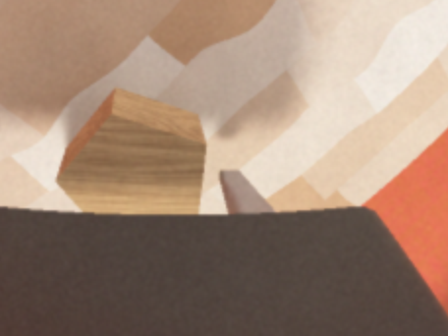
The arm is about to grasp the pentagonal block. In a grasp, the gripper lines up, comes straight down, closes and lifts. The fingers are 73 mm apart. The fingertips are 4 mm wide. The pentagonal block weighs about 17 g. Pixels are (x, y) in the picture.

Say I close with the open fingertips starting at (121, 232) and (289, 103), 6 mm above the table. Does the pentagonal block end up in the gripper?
No
